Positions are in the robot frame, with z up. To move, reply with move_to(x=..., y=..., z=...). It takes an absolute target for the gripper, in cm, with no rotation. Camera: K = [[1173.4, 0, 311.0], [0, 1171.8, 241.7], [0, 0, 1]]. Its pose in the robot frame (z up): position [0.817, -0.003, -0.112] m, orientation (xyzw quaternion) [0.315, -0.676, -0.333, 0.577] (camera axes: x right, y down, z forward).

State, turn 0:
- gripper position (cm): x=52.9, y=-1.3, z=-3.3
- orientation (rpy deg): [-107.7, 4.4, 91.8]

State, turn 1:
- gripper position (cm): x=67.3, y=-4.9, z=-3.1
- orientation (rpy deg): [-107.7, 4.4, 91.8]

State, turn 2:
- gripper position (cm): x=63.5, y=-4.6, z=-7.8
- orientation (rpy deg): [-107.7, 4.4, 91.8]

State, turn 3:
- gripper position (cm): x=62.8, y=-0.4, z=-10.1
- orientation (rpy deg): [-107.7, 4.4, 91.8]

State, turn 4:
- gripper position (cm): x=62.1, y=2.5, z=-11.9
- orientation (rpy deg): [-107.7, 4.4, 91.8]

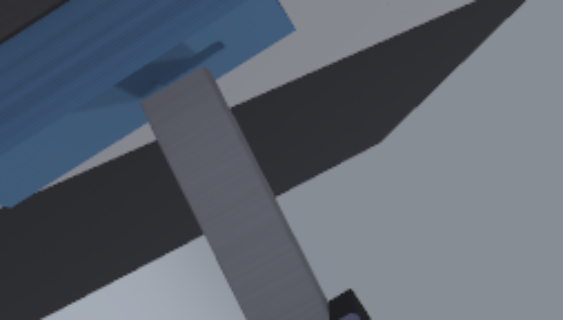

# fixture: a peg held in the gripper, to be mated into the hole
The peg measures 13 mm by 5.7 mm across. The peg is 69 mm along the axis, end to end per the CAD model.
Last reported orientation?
[-107.7, 4.4, 91.8]
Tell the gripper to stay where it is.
move_to(x=62.1, y=2.5, z=-11.9)
